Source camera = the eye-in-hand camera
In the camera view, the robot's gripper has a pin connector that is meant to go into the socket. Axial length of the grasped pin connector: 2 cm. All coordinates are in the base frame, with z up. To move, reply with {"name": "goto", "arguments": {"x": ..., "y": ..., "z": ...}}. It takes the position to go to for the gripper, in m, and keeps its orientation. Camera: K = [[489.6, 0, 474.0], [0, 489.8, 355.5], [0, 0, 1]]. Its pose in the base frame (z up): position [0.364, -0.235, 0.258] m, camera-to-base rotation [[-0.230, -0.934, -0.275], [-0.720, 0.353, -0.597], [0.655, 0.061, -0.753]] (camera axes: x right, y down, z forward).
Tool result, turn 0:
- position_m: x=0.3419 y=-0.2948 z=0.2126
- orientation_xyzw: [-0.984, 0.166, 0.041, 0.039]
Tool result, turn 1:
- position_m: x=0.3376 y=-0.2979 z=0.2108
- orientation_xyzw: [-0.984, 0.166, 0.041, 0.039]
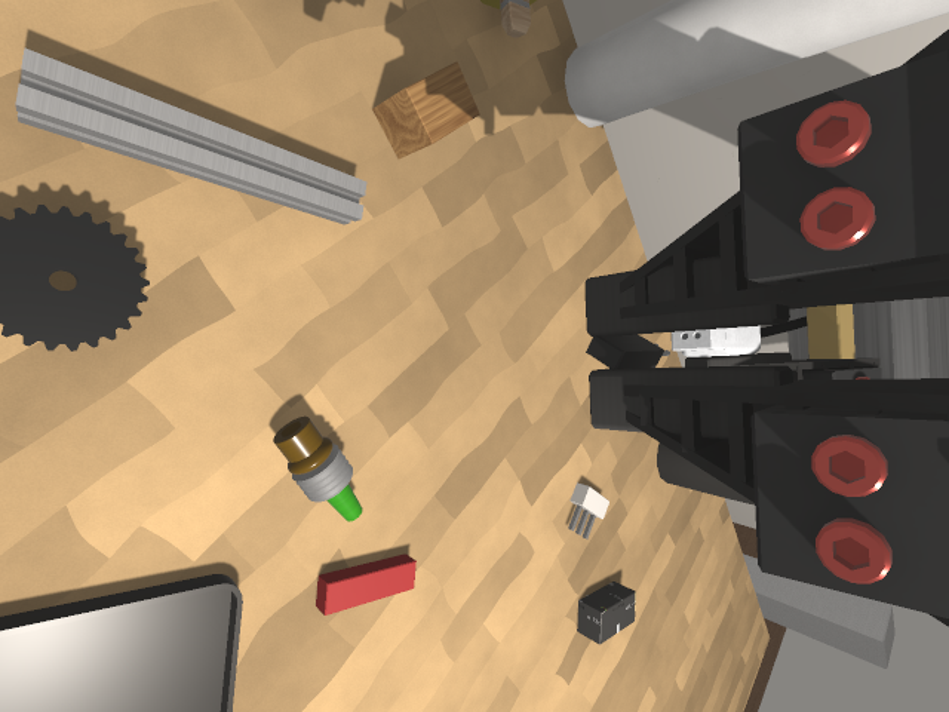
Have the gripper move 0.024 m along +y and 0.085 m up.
{"name": "goto", "arguments": {"x": 0.3376, "y": -0.2739, "z": 0.2958}}
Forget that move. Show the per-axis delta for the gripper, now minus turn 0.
x=-0.0043 y=-0.0031 z=-0.0018
